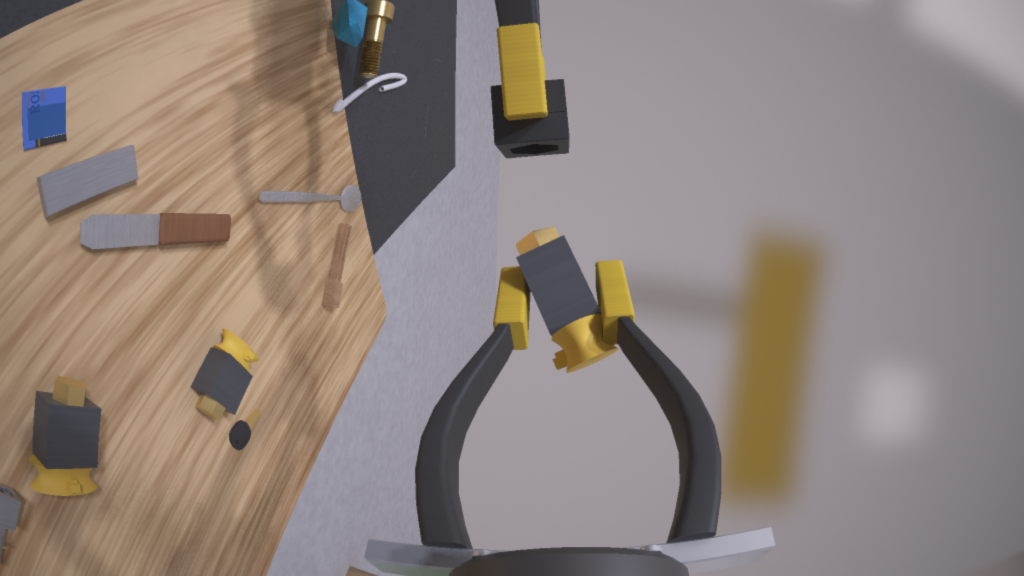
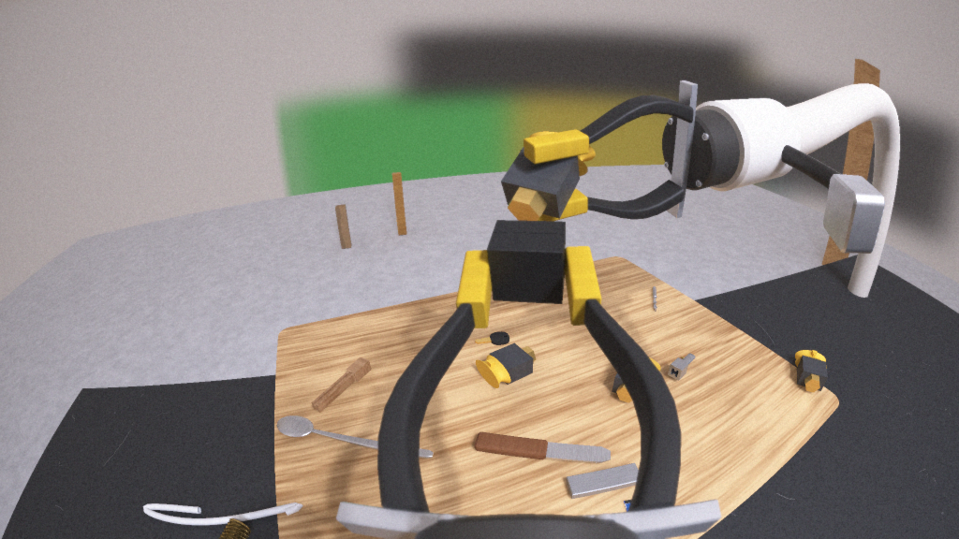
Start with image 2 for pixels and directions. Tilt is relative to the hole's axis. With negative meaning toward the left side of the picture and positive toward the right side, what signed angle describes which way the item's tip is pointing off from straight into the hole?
-14°
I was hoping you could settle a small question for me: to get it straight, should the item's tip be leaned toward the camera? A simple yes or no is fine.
Yes
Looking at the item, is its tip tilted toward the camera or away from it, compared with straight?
away
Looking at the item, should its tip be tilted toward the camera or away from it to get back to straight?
toward
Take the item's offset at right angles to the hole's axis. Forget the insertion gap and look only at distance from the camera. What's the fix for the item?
Move it toward the camera.
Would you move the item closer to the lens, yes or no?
Yes
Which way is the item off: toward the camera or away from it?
Away from the camera, 4.6 mm.
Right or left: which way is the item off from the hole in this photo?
It's off to the left.
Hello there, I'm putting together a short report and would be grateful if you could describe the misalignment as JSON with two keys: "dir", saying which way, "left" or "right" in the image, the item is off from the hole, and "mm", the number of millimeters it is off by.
{"dir": "left", "mm": 8.1}
